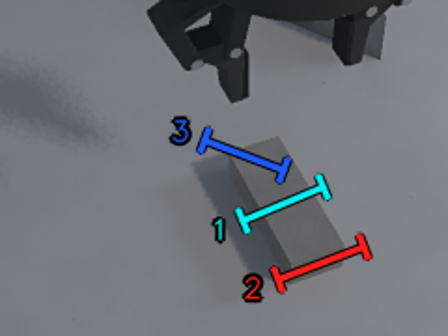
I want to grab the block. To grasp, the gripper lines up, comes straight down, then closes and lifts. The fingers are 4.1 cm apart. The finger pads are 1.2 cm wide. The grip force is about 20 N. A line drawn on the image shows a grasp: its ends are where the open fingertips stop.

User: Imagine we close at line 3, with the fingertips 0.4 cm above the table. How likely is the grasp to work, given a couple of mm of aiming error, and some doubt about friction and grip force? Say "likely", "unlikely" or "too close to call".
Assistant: unlikely
